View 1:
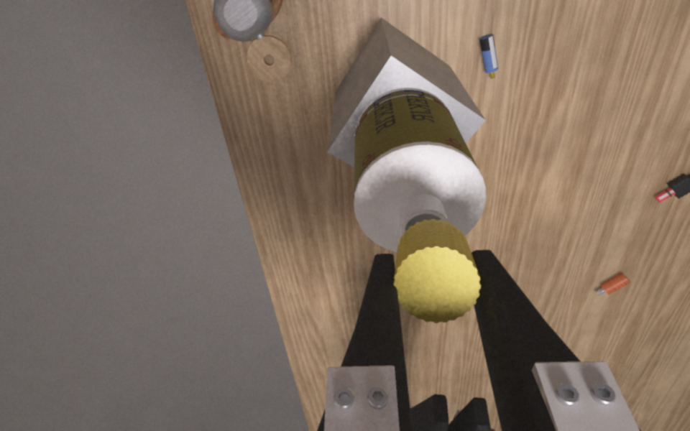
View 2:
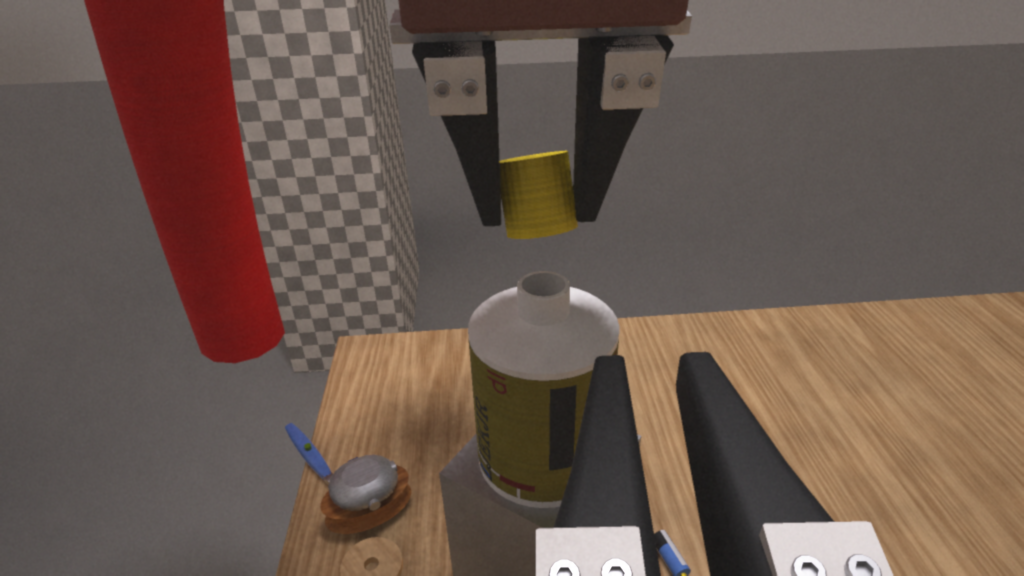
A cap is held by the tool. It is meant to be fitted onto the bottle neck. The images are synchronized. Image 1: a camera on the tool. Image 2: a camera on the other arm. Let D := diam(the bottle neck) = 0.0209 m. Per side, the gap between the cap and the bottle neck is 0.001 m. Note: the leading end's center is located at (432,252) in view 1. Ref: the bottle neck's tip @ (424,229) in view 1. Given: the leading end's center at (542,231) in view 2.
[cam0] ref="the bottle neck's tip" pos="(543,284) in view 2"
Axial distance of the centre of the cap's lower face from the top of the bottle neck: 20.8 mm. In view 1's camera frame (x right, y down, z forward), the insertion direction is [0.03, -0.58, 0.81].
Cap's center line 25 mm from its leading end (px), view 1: (435,281)
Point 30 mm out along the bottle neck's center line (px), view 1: (435,278)
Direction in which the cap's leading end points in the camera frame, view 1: [0.16, -0.30, 0.94]
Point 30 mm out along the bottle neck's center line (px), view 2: (543,214)
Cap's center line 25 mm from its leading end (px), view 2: (532,164)
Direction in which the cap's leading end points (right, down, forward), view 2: [0.15, 0.95, 0.27]
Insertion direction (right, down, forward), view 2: [0.02, 0.83, 0.55]
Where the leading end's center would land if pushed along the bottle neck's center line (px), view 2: (542,277)
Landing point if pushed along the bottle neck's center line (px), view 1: (425,220)
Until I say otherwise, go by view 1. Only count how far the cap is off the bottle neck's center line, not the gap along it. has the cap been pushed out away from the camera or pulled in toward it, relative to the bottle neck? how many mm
pulled in toward the camera, 4.9 mm
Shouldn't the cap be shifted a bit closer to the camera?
No
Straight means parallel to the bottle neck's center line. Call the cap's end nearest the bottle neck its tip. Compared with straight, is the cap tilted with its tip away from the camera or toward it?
It's tilted with its tip away from the camera.
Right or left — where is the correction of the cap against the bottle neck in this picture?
Left
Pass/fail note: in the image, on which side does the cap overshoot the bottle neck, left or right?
Right
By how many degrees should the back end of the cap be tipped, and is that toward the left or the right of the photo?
2.6°, toward the right.
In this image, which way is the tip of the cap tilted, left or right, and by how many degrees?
Right, 2.6 degrees
